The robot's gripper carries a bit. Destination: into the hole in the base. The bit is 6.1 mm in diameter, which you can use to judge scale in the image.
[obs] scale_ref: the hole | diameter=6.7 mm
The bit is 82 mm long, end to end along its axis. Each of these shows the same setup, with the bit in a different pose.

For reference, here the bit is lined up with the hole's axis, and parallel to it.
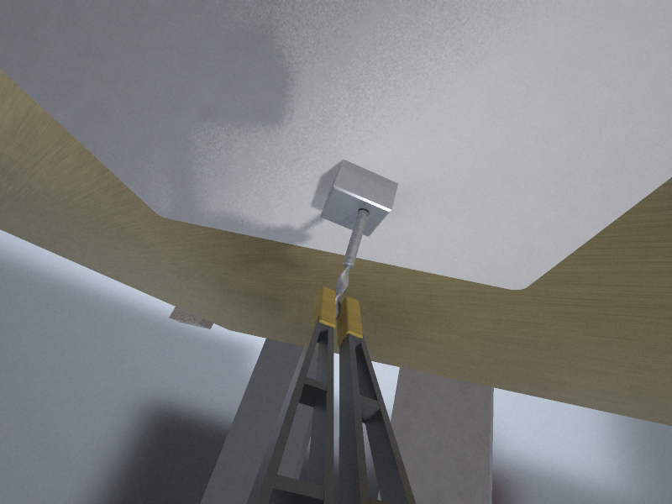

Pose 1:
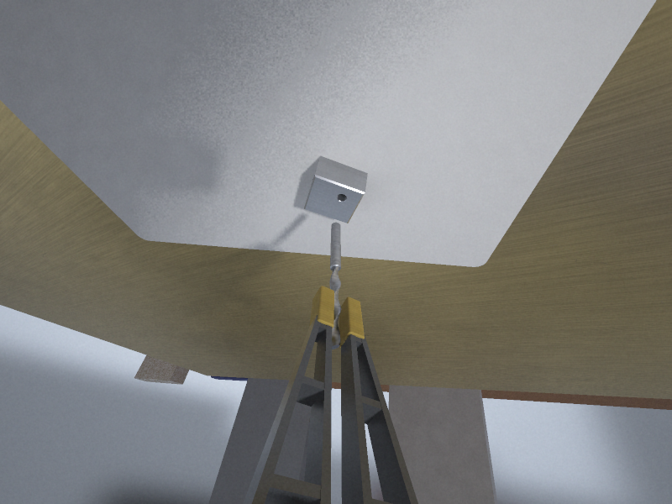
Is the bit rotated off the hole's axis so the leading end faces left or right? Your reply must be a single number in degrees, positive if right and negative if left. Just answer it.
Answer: -7

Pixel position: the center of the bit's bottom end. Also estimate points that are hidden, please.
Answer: (335, 225)

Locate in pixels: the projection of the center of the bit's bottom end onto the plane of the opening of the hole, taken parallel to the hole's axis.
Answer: (341, 197)

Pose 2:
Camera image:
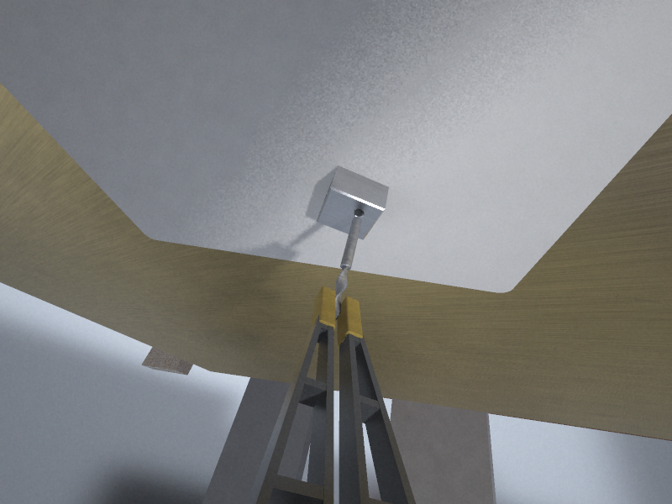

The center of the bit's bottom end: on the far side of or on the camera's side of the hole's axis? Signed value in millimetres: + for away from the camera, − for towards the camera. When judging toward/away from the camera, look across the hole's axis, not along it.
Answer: -0.1

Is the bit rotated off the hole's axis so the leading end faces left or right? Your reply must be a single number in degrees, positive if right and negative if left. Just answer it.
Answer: 0

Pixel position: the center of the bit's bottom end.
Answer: (357, 219)

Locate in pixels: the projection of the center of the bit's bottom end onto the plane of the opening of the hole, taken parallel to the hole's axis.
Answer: (359, 213)

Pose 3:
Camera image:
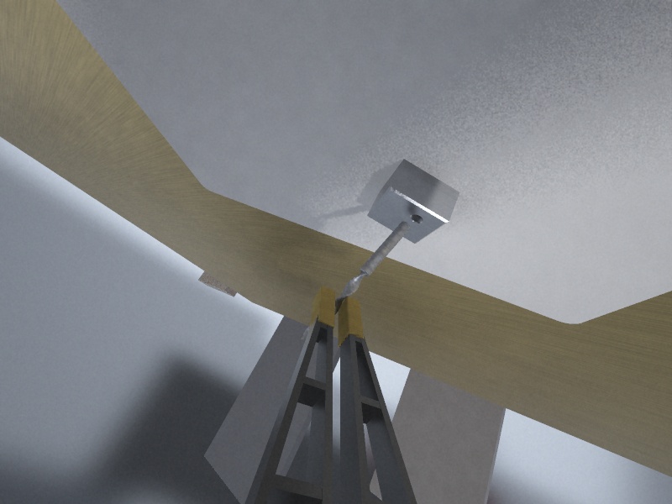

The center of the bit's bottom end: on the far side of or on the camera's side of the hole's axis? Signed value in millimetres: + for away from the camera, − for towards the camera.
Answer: 1.6

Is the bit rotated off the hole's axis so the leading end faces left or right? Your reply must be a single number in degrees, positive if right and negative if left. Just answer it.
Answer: 15

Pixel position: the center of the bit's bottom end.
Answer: (406, 224)

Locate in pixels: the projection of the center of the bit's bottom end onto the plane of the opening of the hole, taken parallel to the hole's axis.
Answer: (409, 217)

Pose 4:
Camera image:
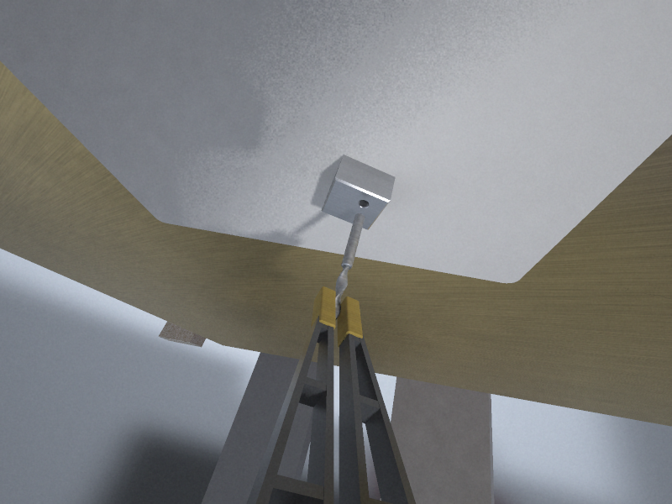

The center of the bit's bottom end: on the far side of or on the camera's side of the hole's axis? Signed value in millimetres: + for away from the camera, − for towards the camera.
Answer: 0.2

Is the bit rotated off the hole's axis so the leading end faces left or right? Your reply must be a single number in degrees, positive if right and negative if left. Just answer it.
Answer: 0

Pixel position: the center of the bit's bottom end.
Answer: (360, 216)

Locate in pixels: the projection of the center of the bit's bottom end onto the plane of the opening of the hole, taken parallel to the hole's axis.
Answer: (363, 204)
